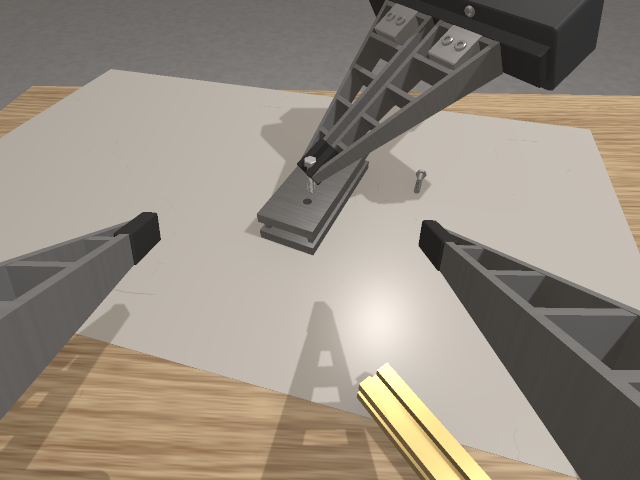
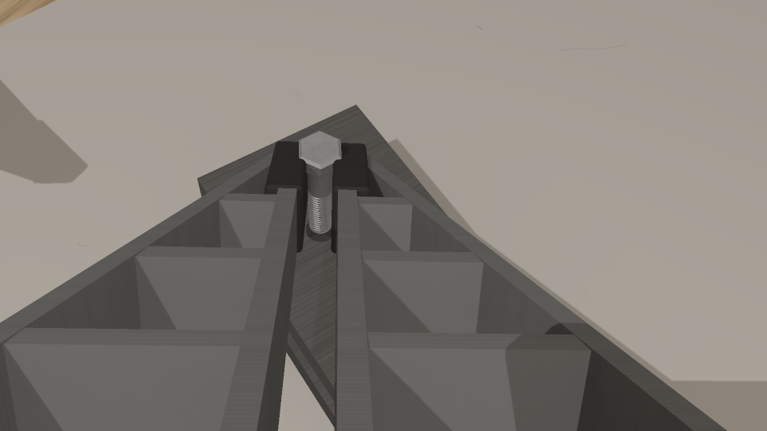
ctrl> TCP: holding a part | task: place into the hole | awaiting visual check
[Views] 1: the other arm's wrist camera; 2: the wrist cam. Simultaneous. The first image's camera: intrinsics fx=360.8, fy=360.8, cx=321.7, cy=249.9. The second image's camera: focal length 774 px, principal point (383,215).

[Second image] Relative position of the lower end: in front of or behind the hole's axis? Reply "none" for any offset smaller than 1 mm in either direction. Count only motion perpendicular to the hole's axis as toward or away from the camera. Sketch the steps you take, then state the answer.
The second image: lower end at (320,224), hole at (320,229)
The first image: lower end at (311,191), hole at (307,201)
Let g be the gap along the axis, d the offset away from the second image's camera, and s the offset to the right in the second image
s ≈ -0.1 mm
In the second image it looks 0.8 mm out along the axis: 0.52 g + 0.85 d = 0.8
In the first image it looks 5.7 mm out along the axis: 0.76 g - 0.33 d + 0.56 s = 5.7
Solving: g = 6.3 mm, d = -2.9 mm
Answer: In front
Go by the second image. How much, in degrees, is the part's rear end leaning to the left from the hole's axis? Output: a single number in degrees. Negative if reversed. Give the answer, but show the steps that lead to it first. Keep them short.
Lower end at (320,224)
20 mm back along its center line: (320,153)
If it were straight, that would be at (320,153)
The difference has a component of 0.0 px to the right
At about 6.78 px/mm, that's 0.0 / 6.78 = 0.0 mm
Its rear end leans asin(0.0 / 20) = 0° that way
Answer: 0
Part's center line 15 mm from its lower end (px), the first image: (310,169)
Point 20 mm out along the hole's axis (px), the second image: (320,162)
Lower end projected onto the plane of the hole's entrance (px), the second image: (320,243)
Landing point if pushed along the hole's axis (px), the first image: (311,199)
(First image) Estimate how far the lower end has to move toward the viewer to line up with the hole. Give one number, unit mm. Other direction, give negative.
1.4
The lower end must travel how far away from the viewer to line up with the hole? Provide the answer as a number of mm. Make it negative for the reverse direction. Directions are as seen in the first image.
-1.4
